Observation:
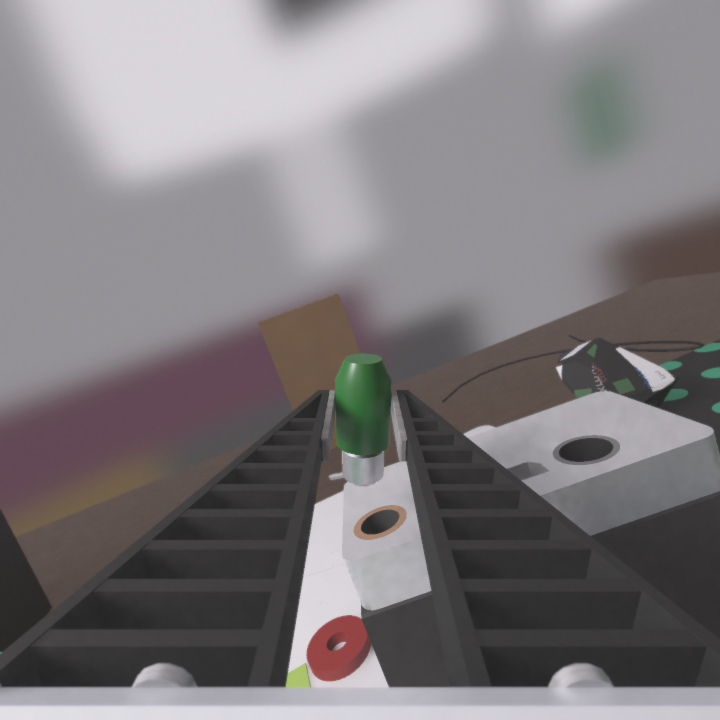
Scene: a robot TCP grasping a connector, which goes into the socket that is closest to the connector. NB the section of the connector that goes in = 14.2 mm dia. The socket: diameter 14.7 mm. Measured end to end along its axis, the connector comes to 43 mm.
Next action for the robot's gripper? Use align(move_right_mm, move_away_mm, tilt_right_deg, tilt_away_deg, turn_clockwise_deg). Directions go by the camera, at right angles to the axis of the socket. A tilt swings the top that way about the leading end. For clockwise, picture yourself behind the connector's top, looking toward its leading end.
align(0.2, 2.8, -18, 11, 0)
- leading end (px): (363, 478)
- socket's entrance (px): (380, 521)
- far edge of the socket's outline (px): (376, 512)
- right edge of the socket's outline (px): (398, 513)
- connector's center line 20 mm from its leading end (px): (363, 425)
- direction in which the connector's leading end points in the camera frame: [0.00, 0.96, 0.29]
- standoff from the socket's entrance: 18.7 mm
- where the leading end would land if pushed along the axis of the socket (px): (381, 525)
